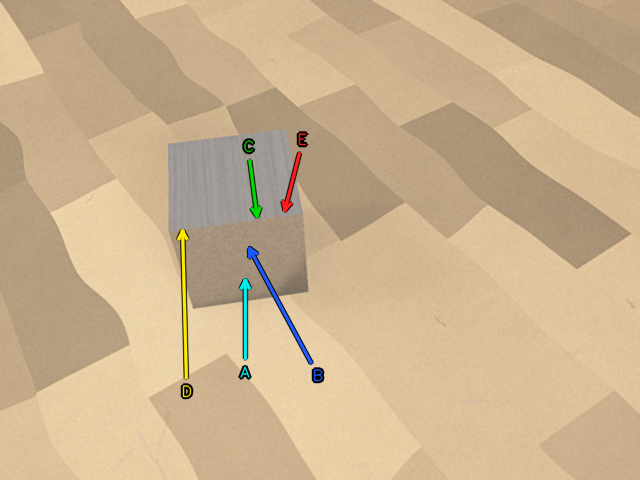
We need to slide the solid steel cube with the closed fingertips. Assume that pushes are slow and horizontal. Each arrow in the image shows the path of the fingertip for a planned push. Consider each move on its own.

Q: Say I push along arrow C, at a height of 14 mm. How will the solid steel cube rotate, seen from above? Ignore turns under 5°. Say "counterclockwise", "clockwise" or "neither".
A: clockwise

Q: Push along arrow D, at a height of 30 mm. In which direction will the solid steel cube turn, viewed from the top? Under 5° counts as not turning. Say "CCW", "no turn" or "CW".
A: CW

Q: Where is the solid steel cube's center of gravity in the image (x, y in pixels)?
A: [239, 219]
